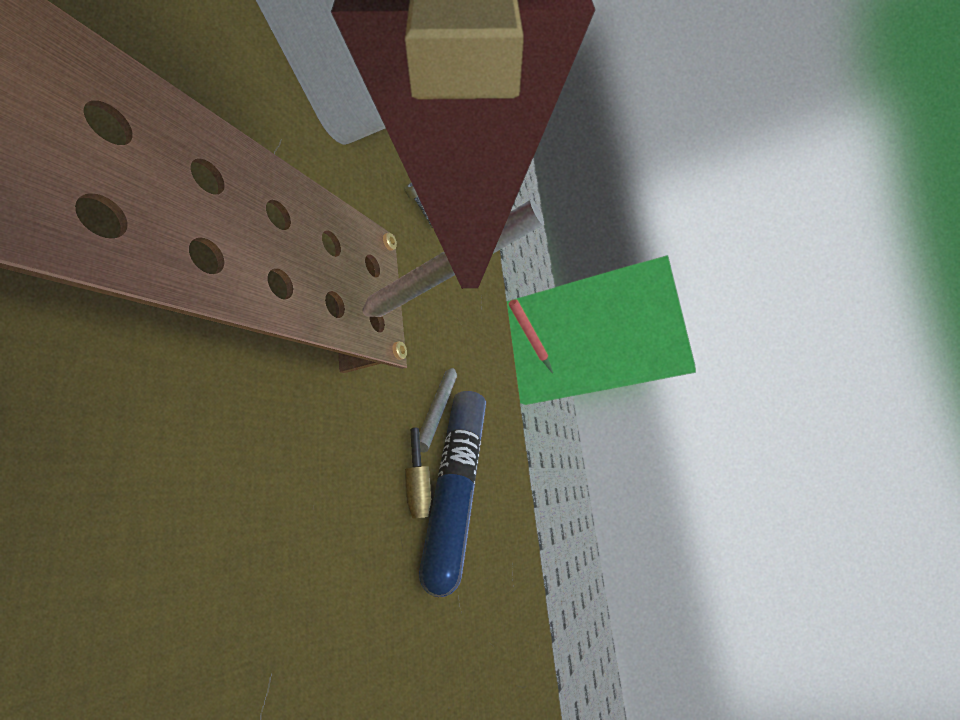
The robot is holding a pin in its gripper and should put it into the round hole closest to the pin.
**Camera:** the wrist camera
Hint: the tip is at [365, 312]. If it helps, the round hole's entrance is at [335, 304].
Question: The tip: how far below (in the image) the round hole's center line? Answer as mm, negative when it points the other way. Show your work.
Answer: Tip at [365, 312], round hole at [335, 304]
Gap along the axis ≈ 10.0 mm
Pushed straight in, it lands at [340, 320]
Its miss has a component of 16.4 px down in the image
Scale that way ≈ 3.26 px/mm
Offset = 16.4 / 3.26 = 5.0 mm
=> 5.0
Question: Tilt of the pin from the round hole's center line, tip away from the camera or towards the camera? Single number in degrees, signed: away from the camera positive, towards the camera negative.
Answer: 1
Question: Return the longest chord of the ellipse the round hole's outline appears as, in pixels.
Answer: 28
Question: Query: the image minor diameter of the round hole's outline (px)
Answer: 17
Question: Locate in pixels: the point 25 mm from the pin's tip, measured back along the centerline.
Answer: [429, 274]
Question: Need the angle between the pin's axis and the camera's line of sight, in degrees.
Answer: 55
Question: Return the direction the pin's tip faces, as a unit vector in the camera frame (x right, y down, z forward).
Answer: [-0.82, 0.37, 0.42]
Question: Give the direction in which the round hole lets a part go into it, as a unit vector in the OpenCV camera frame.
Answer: [-0.90, 0.21, 0.39]
